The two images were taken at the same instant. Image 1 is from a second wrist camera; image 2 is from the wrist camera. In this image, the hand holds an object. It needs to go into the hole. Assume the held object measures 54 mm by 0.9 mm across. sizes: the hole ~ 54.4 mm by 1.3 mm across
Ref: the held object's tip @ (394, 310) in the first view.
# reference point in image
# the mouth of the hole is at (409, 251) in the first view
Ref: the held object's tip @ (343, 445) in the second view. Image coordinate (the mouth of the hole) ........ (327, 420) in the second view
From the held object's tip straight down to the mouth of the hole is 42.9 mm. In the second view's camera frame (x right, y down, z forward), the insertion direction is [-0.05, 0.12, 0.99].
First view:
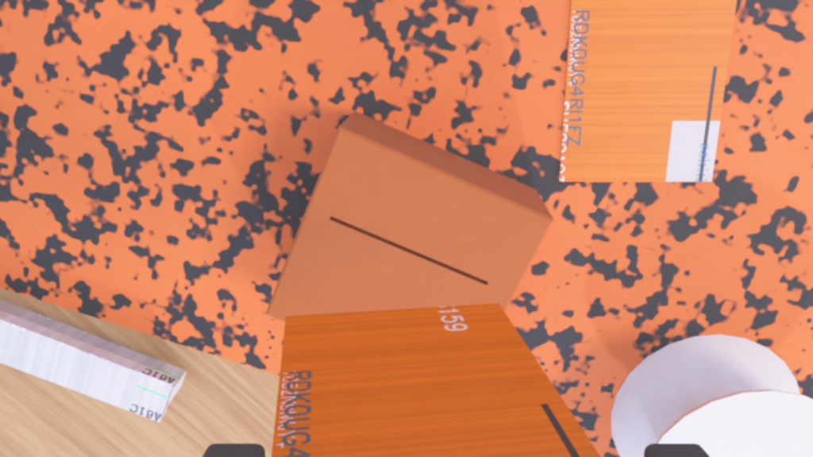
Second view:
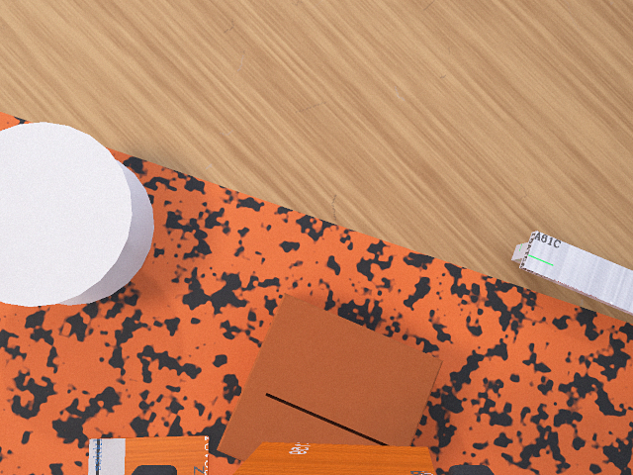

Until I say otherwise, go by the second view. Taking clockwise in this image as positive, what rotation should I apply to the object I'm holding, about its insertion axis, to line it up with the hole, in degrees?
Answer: +23°

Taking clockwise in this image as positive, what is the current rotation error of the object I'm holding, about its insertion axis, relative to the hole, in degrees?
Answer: -23°

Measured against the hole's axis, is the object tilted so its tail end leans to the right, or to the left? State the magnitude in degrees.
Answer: Left, 11°
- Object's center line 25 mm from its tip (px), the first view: (408, 360)
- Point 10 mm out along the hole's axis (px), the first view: (408, 262)
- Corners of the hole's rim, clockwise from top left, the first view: (334, 217), (485, 280), (484, 284), (332, 220)
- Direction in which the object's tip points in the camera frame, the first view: [-0.14, -0.30, 0.94]
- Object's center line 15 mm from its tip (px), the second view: (339, 458)
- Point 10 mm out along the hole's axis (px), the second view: (329, 426)
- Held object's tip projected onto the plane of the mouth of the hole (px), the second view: (332, 418)
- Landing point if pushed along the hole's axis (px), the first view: (403, 253)

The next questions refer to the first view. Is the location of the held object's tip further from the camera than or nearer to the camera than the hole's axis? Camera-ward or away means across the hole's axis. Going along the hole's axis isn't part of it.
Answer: Further

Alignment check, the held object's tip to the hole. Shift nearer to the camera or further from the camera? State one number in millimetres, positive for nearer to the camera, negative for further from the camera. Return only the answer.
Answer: +1.1

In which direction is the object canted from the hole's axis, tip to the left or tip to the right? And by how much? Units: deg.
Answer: Left, 11°

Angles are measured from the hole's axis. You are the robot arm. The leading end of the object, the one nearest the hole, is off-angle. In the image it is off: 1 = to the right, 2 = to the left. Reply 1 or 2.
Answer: 2
